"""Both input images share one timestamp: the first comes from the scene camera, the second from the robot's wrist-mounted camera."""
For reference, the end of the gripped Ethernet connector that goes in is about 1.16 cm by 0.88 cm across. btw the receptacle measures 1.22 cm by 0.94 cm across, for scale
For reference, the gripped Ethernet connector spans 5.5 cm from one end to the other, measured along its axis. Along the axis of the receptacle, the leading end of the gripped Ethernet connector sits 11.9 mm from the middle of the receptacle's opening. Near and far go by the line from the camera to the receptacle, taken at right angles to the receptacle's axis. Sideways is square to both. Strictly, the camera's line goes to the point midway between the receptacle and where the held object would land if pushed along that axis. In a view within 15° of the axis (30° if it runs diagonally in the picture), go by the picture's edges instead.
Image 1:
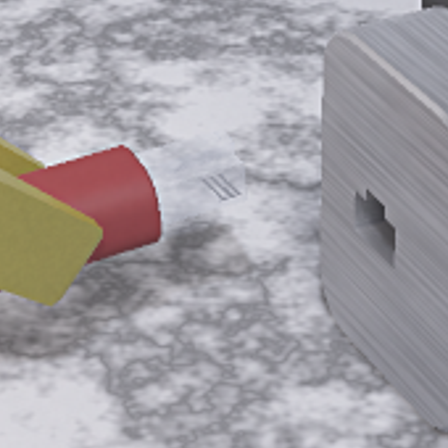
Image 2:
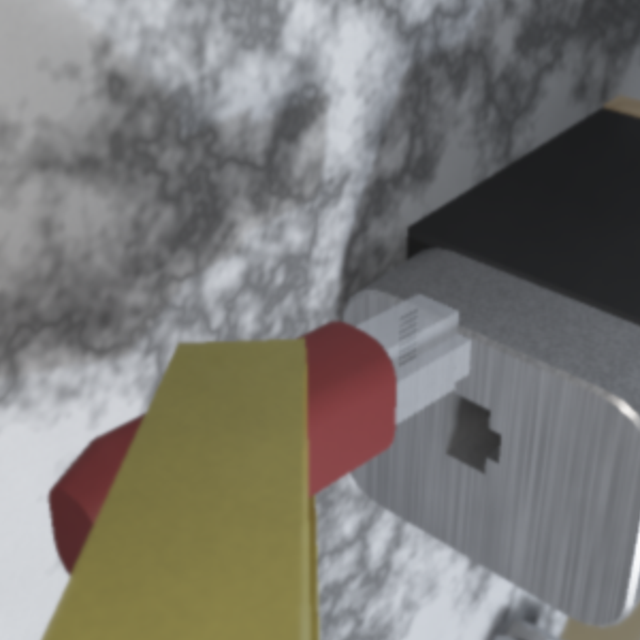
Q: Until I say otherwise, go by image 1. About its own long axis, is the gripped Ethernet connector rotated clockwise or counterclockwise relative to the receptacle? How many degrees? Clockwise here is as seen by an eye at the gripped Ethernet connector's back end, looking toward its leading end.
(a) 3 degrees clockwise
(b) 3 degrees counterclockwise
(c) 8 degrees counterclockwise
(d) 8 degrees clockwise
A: b
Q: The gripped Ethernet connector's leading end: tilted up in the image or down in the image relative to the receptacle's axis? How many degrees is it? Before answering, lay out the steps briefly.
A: Leading end at (232, 164)
20 mm back along its center line: (112, 201)
If it were straight, that would be at (114, 196)
The difference has a component of 4.4 px down in the image
At about 6.56 px/mm, that's 4.4 / 6.56 = 0.7 mm
Its back end leans asin(0.7 / 20) = 2° that way, so its leading end points up in the image
Final answer: Up, 2 degrees
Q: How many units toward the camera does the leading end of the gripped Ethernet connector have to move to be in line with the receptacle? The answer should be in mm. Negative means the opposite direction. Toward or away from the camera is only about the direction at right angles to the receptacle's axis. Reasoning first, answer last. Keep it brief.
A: Image 1: leading end at (232, 164), receptacle at (374, 229)
Image 2: leading end at (438, 340), receptacle at (467, 432)
Let g be the gap along the axis, d the offset away from image 1's camera, and s the offset downward in image 1
s ≈ -15.3 mm
In image 1 it looks 18.5 mm out along the axis: 0.91 g + 0.42 d + 0.01 s = 18.5
In image 2 it looks -11.3 mm across the axis (down is positive): -0.92 d - 0.38 s = -11.3
Solving: g = 11.9 mm, d = 18.6 mm
Final answer: 18.6
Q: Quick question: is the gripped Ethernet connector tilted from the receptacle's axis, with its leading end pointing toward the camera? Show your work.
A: If it were straight, the gripped Ethernet connector would be seen about 68° from end-on
It's seen about 73° from end-on
Its back end leans 73 - 68 = 5° away from the camera, so its leading end points toward the camera
Final answer: Yes
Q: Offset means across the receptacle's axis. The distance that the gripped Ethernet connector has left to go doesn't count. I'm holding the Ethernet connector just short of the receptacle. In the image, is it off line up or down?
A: up
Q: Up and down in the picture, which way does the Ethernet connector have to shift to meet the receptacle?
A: Down
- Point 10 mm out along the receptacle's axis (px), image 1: (315, 246)
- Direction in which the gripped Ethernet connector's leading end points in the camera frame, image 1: [0.90, -0.27, 0.33]
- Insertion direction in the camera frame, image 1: [0.88, -0.23, 0.41]
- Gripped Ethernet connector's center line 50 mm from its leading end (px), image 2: (121, 517)
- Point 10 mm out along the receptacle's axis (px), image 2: (428, 467)
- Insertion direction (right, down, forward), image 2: [0.66, -0.37, 0.65]
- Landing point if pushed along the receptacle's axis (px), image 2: (488, 302)
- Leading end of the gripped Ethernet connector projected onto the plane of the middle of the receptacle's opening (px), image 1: (300, 147)
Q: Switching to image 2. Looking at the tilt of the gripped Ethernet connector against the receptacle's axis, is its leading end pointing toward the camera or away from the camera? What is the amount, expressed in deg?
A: 0 degrees
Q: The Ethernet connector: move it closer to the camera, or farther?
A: Farther
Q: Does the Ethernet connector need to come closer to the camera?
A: No.
